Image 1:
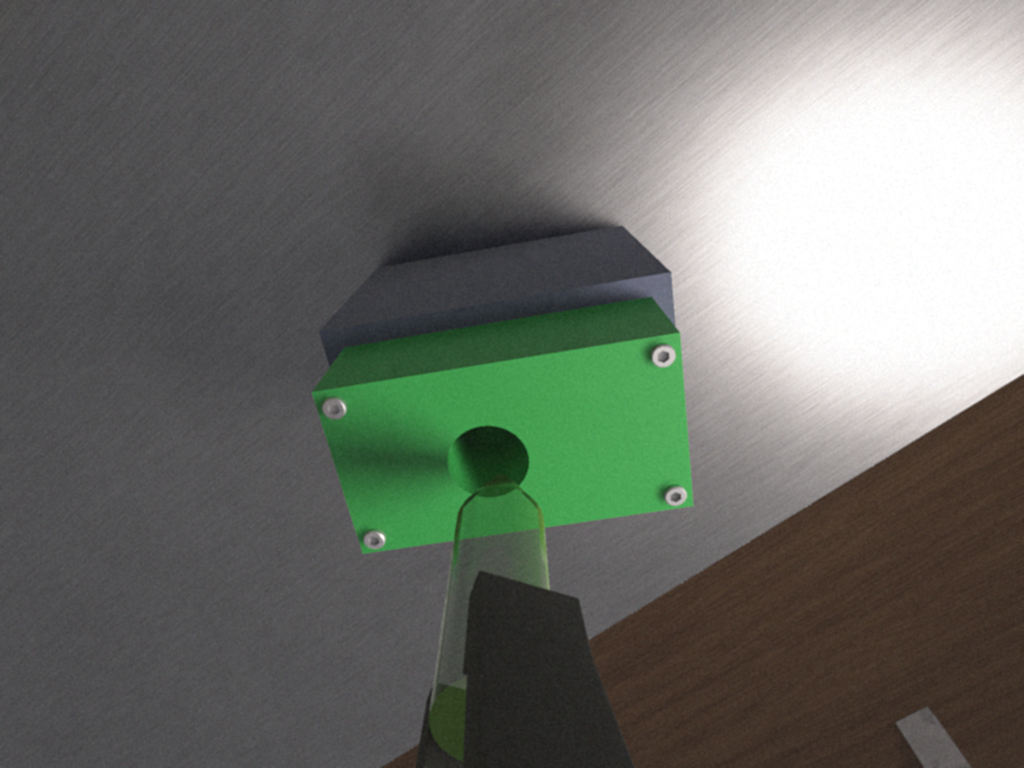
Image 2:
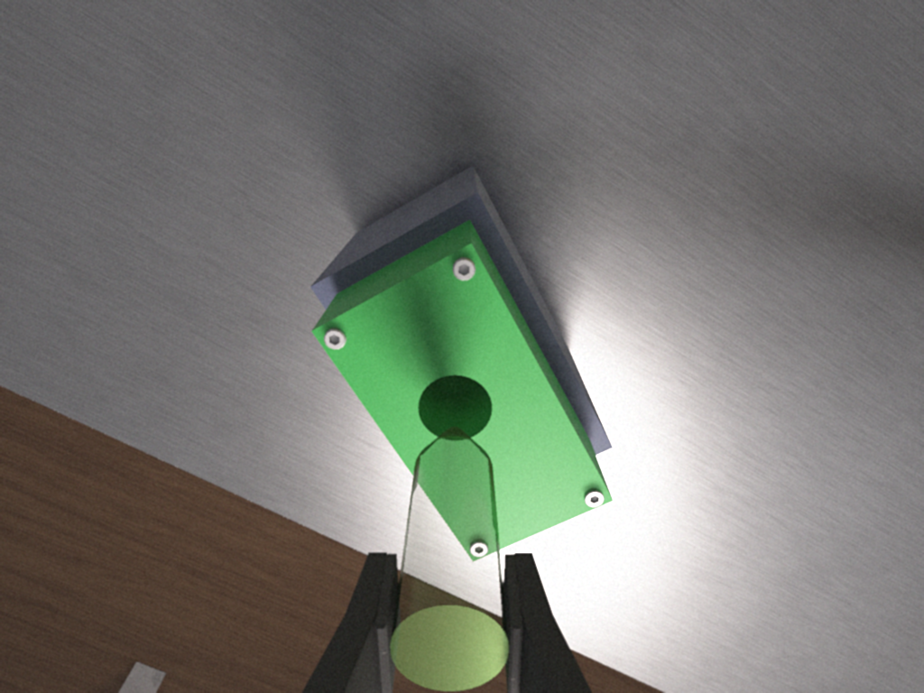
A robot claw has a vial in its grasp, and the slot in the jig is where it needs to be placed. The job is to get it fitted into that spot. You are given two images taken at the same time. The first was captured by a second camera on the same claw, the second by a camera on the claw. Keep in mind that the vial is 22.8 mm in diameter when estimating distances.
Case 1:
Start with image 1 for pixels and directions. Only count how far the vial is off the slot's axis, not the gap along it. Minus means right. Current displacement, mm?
-4 mm
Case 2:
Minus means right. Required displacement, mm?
4 mm
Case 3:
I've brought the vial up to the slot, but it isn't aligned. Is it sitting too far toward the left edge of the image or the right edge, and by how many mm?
The right edge, 4 mm
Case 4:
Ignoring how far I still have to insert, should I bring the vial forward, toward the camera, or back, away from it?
I should bring it forward.
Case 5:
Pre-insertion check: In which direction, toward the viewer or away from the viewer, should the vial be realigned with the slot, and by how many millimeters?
Toward the viewer, 1 mm
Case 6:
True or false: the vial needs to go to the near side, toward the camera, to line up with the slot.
True
